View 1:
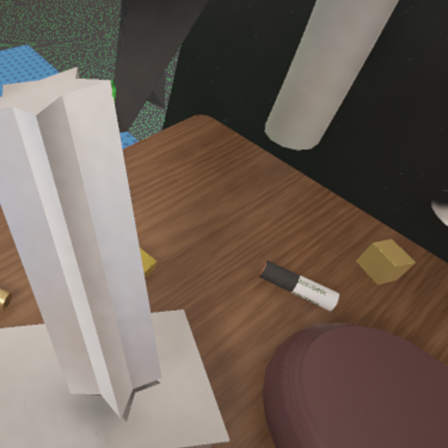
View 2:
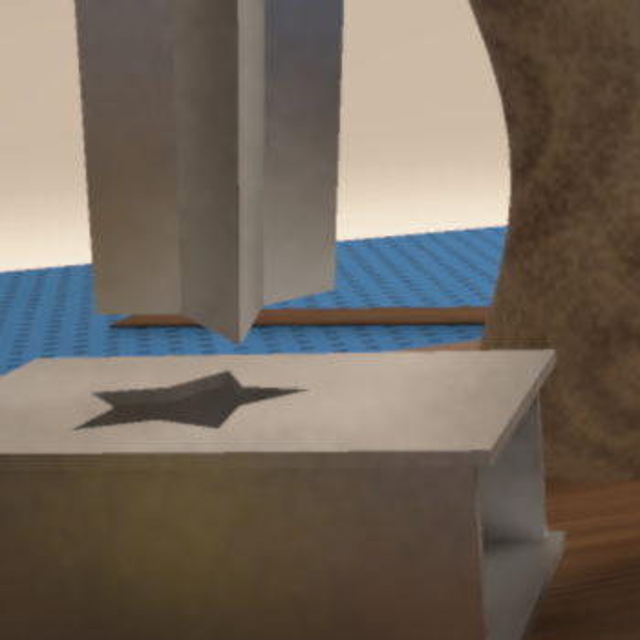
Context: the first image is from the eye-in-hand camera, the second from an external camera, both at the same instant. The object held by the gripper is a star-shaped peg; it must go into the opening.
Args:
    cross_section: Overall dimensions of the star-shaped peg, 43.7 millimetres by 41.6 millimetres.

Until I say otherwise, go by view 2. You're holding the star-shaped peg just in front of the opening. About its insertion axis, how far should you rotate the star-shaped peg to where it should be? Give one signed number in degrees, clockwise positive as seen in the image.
-3°

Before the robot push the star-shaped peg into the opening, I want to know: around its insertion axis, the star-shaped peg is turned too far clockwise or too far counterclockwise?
Too far clockwise

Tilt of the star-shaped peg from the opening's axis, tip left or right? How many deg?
left, 5°

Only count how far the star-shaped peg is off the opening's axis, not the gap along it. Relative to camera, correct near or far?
Near

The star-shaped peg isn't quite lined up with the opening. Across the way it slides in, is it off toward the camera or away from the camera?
away

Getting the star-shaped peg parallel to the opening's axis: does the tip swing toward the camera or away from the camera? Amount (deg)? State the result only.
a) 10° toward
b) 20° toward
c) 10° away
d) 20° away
b
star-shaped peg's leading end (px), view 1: (113, 372)
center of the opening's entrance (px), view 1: (116, 374)
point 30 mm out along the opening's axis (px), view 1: (123, 350)
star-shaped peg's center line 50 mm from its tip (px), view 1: (94, 299)
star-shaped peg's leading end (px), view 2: (209, 283)
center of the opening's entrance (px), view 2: (184, 401)
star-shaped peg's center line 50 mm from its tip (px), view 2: (204, 22)
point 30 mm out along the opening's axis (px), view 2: (164, 241)
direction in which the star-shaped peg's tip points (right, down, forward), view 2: [-0.12, 0.82, 0.56]
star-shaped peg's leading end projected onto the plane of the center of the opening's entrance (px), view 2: (222, 391)
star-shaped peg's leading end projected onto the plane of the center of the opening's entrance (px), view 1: (109, 387)

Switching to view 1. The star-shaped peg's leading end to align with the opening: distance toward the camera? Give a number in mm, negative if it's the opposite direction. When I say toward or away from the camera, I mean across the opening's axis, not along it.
-7.9

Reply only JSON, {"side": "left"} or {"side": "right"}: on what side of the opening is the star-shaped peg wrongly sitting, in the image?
{"side": "left"}

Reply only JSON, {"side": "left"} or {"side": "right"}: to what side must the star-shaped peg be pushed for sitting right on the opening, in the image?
{"side": "right"}
